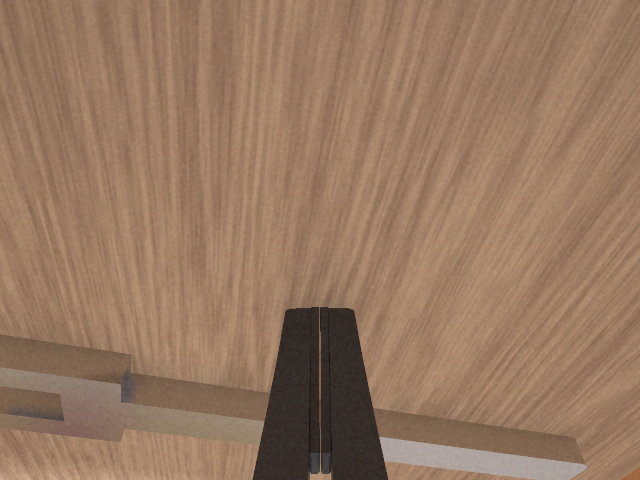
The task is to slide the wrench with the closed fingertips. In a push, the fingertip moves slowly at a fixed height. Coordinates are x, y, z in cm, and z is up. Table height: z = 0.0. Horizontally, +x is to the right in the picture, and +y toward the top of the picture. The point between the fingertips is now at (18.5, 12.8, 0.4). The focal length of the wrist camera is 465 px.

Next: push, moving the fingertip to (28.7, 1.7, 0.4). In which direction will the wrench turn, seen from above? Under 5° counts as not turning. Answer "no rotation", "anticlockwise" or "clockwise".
clockwise
